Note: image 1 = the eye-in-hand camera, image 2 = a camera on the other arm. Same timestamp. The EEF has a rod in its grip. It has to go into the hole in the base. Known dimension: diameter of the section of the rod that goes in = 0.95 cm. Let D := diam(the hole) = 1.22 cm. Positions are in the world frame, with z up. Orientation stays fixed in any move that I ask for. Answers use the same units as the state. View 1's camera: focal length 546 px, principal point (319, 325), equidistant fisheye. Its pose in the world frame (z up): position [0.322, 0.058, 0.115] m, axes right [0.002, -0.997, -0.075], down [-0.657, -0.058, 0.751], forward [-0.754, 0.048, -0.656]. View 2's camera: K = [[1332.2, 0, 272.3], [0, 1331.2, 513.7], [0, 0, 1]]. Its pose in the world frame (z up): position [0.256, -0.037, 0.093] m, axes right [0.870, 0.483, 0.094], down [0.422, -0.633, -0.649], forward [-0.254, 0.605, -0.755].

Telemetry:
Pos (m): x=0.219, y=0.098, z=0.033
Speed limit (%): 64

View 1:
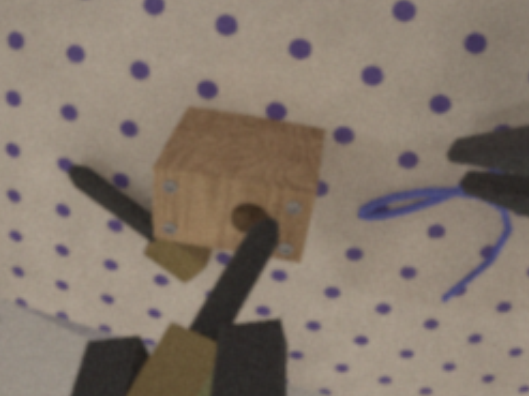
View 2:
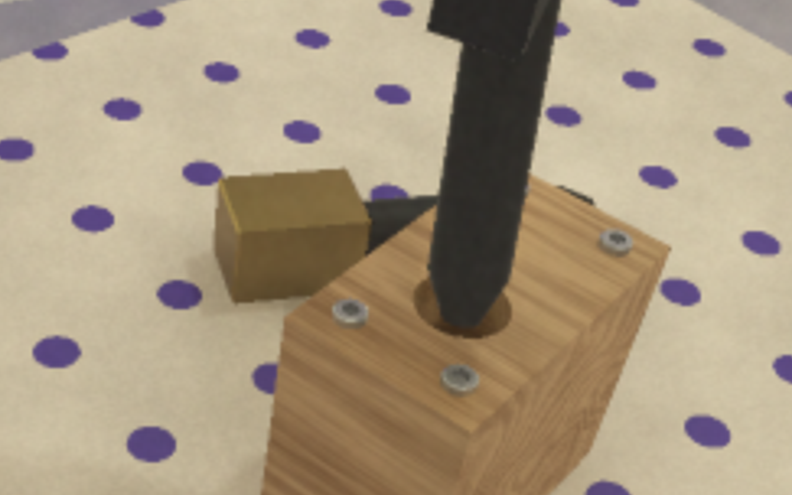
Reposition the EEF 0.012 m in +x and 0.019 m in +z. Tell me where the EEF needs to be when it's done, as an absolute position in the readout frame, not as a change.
x=0.231, y=0.098, z=0.052

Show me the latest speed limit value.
64%

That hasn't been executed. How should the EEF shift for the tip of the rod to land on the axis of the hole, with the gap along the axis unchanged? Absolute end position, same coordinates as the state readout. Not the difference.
x=0.217, y=0.105, z=0.033
